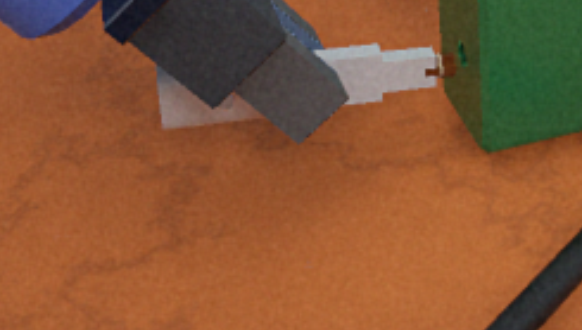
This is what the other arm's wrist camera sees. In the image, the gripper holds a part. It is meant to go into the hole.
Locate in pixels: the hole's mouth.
(462, 55)
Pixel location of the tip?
(453, 64)
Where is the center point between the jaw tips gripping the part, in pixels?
(308, 84)
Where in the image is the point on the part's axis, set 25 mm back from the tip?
(362, 74)
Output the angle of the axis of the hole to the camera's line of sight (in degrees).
74
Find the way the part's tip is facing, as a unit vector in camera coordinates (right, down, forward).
[0.96, -0.12, 0.25]
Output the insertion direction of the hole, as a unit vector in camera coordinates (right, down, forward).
[0.94, -0.23, 0.25]
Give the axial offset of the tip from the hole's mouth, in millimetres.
2.9
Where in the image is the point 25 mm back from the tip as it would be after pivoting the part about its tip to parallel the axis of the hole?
(364, 83)
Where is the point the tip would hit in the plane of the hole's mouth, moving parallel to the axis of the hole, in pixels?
(463, 62)
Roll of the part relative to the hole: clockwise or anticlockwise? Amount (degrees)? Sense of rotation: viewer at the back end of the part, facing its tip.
Can't tell exactly from this view: somewhere between 11° clockwise and 37° anticlockwise. A closer look or another angle would help.
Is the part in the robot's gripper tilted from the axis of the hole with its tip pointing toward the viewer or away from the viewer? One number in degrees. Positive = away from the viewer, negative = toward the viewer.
0
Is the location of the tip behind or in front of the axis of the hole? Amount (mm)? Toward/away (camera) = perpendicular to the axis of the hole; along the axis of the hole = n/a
Unclear from this view: probably between 5.0 mm in front and 6.0 mm behind. I'd look again from closer, or from another side.
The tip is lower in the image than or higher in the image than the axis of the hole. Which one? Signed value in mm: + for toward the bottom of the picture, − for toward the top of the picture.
2.0
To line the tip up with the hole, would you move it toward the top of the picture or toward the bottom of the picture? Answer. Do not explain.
up
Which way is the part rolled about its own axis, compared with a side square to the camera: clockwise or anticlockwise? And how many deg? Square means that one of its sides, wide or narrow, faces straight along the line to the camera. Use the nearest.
Hard to tell from this view: probably between 36° clockwise and 12° anticlockwise. I'd look again from closer, or from another side.
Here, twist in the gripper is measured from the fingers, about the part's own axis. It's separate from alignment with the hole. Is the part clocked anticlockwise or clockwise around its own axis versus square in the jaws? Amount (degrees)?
Hard to tell from this view: somewhere between 43° clockwise and 5° anticlockwise. A closer look or another angle would help.
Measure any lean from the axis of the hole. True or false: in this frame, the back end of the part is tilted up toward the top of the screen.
True
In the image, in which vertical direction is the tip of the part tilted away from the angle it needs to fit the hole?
Down
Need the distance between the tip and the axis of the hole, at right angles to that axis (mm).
2.0
